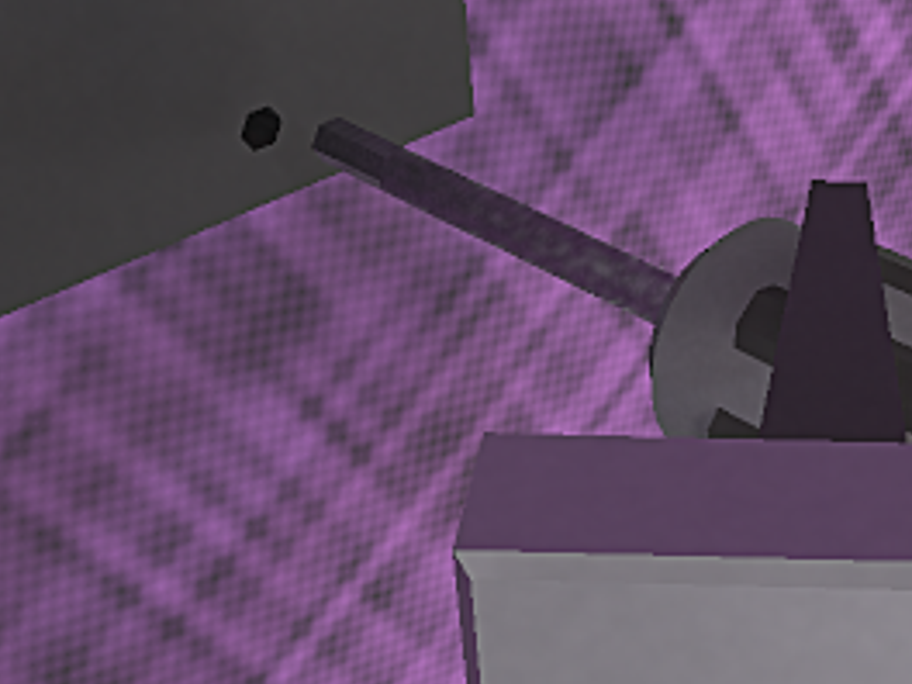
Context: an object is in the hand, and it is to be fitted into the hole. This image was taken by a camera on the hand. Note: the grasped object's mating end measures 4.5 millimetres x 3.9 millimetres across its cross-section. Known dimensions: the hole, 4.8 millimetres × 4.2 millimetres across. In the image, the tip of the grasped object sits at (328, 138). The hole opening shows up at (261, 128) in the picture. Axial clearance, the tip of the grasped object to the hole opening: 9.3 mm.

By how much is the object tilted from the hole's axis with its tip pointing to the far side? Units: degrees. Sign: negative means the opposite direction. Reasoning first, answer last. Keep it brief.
If it were straight, the object would be seen about 42° from end-on
It's seen about 44° from end-on
Its back end leans 44 - 42 = 2° to the far side, so its tip points to the near side
So: -2
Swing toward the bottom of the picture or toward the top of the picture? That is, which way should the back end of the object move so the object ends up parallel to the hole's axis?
Down
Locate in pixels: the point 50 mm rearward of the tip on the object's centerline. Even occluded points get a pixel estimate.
(721, 327)
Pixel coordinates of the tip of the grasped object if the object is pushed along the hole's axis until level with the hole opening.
(270, 107)
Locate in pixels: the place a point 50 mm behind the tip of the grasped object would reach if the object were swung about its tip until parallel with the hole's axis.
(702, 338)
